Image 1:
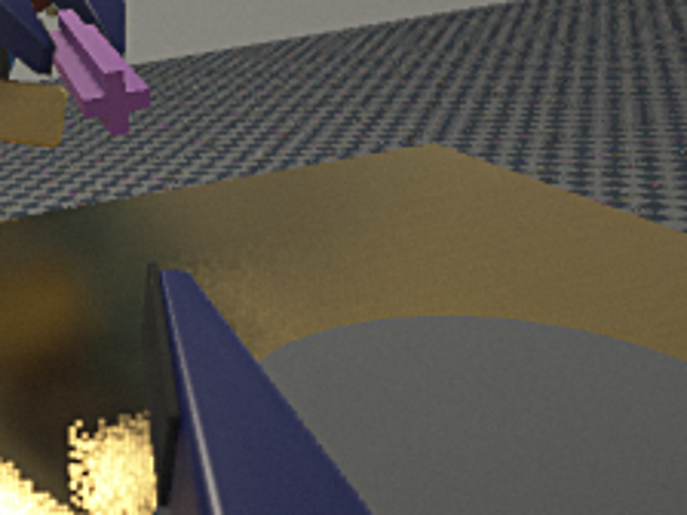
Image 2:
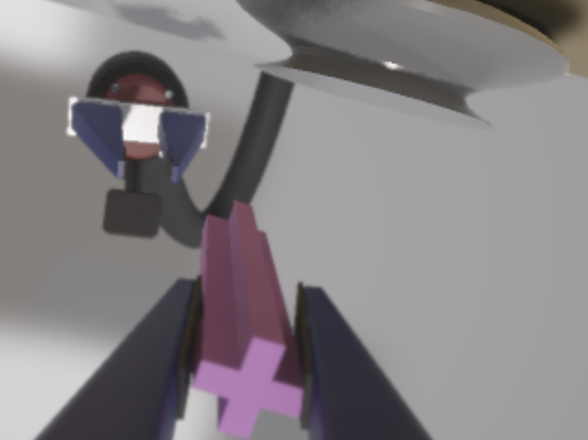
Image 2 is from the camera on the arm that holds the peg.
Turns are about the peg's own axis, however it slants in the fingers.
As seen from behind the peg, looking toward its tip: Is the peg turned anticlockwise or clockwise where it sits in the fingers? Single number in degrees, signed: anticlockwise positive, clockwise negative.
-16
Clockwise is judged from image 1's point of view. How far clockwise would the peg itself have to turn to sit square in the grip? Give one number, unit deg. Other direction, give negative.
+16
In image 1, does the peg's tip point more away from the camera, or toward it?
toward
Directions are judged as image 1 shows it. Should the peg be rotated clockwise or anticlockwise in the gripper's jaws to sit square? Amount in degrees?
16° clockwise
